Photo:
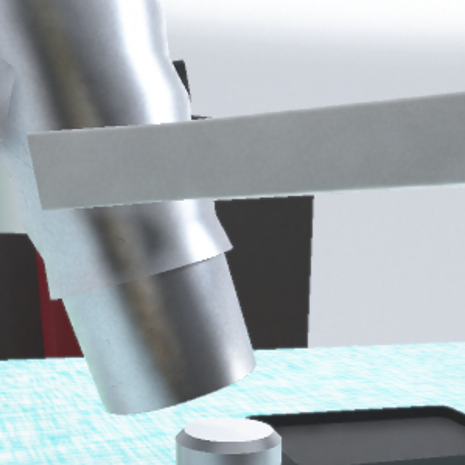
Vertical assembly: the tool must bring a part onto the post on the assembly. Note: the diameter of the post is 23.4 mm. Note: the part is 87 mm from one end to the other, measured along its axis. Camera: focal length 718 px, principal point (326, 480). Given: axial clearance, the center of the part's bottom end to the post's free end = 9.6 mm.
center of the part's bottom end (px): (181, 385)
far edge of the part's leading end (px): (183, 370)
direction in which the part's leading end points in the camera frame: [0.25, 0.90, 0.37]
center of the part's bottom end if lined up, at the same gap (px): (229, 386)
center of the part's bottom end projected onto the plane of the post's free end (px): (182, 429)
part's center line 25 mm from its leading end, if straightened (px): (179, 263)
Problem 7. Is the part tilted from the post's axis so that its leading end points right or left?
right
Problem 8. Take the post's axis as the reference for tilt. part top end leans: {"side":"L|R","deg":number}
{"side":"L","deg":17}
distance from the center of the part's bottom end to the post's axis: 10.0 mm
